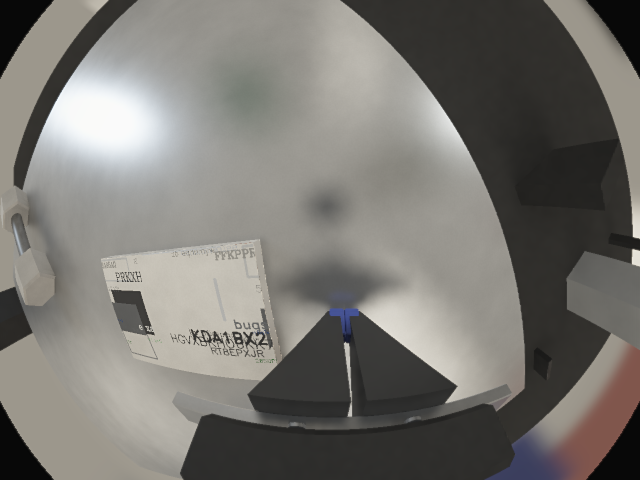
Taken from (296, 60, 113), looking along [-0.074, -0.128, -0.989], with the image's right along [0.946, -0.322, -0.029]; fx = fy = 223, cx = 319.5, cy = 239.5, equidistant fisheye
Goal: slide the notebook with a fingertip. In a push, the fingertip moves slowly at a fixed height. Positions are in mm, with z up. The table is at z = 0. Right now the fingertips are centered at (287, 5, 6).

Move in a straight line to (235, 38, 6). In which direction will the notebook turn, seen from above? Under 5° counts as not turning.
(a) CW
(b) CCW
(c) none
b
